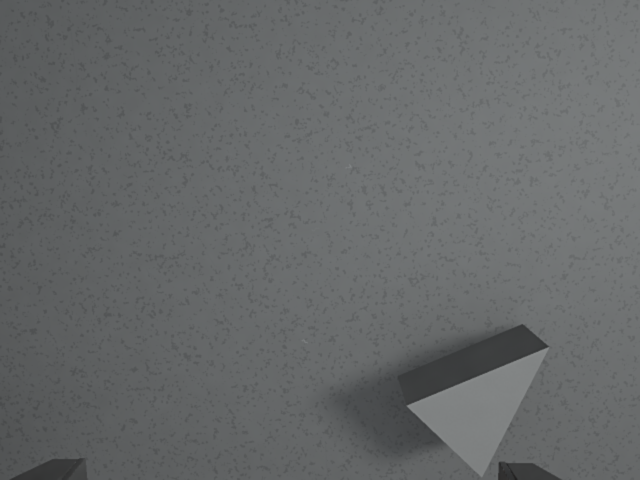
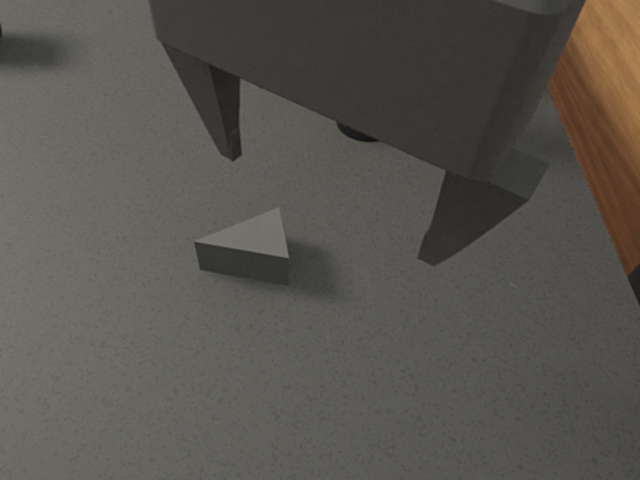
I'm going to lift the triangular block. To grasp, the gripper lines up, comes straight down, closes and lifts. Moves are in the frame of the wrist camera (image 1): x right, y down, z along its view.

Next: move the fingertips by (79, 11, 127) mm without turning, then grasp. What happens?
It's held firmly, and lifts cleanly.
